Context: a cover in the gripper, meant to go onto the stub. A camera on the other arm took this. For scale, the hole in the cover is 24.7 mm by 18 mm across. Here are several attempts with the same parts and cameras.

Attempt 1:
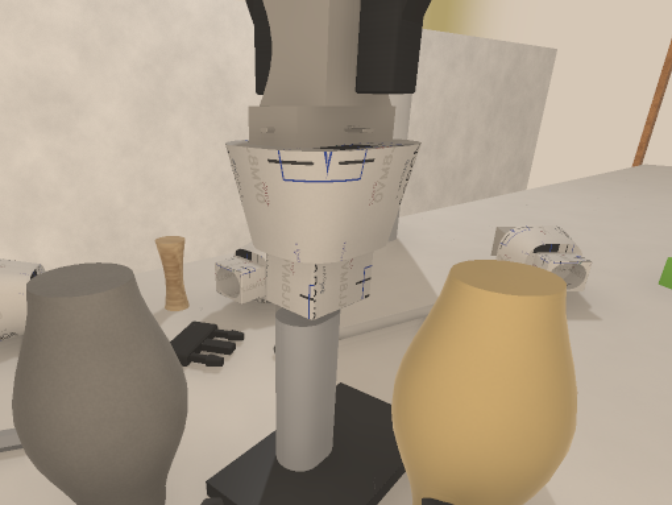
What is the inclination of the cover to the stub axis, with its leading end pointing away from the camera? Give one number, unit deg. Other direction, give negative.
0

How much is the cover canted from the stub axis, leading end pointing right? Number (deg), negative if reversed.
0
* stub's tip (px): [308, 311]
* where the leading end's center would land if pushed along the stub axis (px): [318, 308]

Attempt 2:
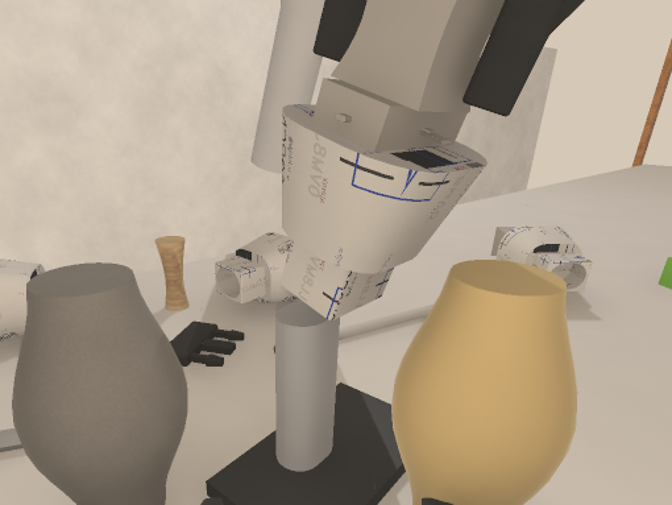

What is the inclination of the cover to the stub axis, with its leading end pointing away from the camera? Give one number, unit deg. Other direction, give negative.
10

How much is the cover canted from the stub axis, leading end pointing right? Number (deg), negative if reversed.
-14
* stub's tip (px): [308, 311]
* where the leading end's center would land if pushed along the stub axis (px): [330, 315]

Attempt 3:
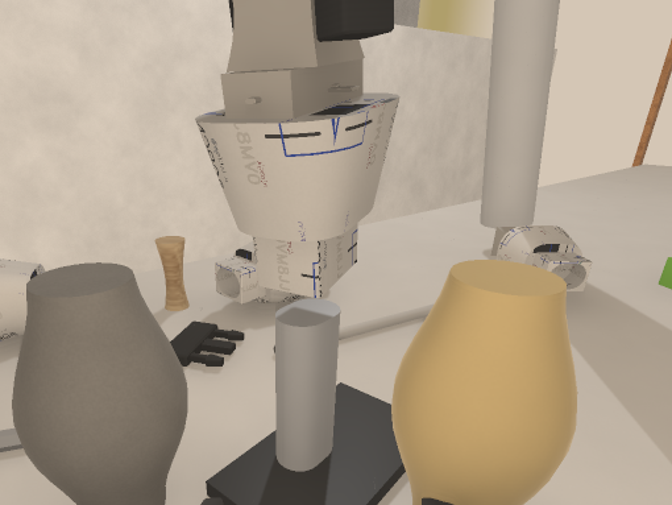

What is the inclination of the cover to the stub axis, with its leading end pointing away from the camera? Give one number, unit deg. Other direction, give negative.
6

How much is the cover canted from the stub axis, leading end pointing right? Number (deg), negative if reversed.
4
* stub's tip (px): [308, 311]
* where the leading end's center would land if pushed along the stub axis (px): [308, 311]

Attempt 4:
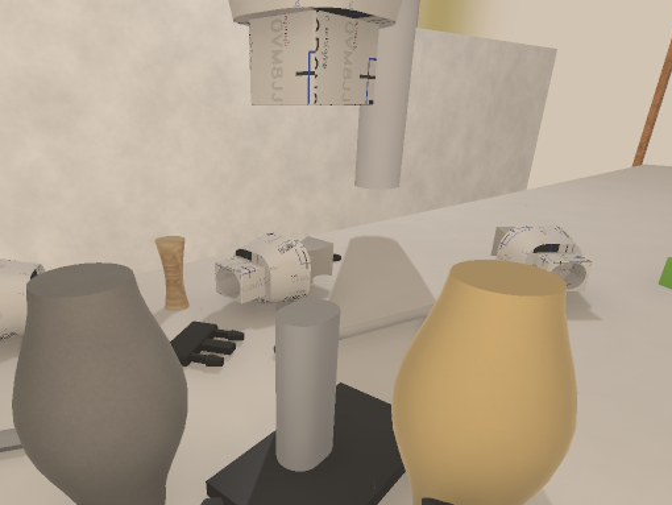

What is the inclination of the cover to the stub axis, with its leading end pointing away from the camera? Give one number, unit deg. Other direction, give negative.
0

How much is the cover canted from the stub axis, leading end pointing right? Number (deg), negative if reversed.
0
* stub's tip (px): [308, 311]
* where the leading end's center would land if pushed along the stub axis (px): [308, 311]

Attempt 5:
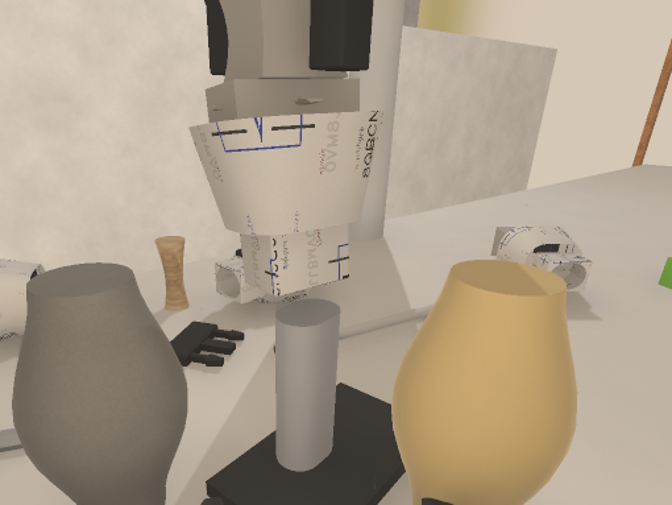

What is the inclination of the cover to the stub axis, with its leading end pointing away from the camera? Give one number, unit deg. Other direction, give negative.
-4

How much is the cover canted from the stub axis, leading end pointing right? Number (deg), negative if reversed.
5
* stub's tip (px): [308, 311]
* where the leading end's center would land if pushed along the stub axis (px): [296, 306]

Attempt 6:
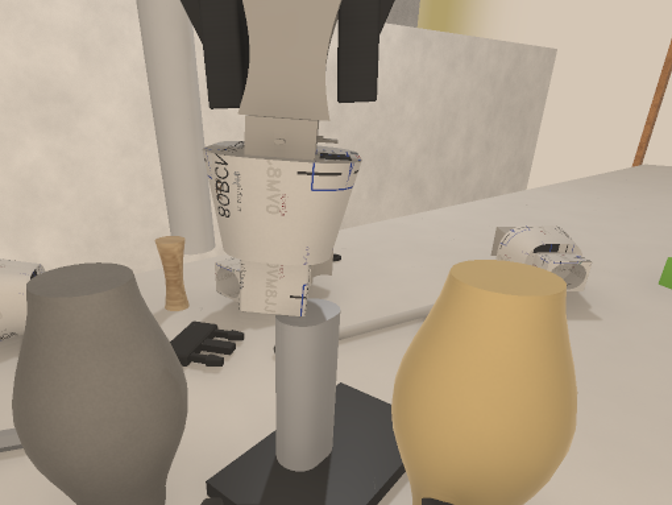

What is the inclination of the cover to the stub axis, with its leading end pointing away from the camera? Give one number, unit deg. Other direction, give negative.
0

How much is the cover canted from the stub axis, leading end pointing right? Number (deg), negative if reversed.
-4
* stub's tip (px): [308, 311]
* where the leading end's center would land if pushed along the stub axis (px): [276, 299]

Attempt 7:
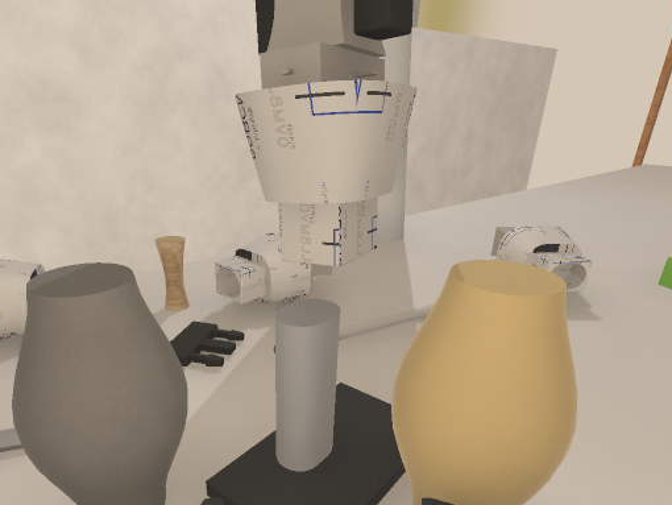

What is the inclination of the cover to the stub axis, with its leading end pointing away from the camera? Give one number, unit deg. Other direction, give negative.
-4

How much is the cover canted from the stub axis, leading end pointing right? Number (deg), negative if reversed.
3
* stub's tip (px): [308, 311]
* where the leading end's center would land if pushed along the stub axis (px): [328, 300]

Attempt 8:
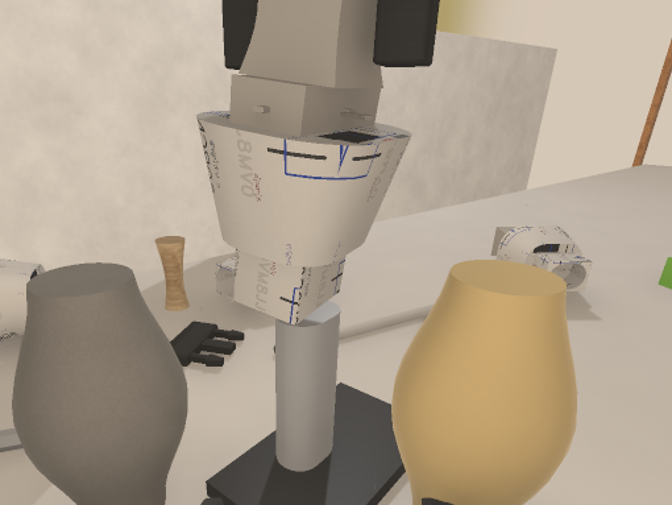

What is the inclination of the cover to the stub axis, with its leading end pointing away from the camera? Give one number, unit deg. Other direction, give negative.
5

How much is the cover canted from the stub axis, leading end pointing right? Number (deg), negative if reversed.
-6
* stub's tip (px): [308, 311]
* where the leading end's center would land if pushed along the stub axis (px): [288, 323]
